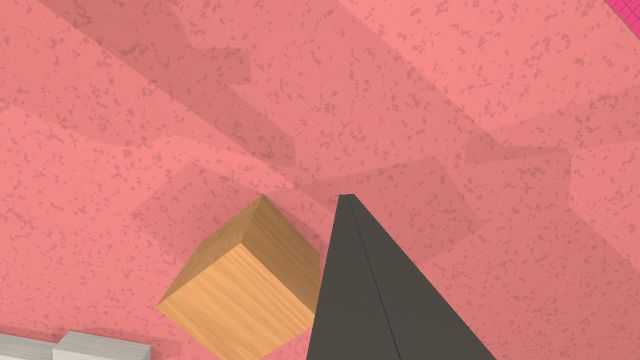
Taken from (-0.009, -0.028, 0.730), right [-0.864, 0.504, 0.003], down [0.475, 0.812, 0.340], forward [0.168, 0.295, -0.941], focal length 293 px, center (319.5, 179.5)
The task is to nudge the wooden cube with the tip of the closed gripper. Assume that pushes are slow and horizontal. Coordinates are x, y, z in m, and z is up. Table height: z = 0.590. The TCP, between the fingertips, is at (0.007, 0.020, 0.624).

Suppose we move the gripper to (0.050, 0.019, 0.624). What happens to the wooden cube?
It slides, and turns counterclockwise by about 15° (seen from above).

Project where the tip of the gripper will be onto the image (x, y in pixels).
(253, 253)

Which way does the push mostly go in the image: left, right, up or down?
left

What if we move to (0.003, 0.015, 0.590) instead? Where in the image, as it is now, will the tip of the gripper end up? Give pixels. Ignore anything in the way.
(341, 168)

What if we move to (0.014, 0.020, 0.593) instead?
(328, 188)

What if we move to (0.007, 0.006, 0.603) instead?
(326, 162)

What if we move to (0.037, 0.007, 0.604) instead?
(271, 198)

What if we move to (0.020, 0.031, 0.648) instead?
(333, 281)

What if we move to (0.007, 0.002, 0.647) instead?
(323, 193)

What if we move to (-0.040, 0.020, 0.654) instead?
(505, 178)
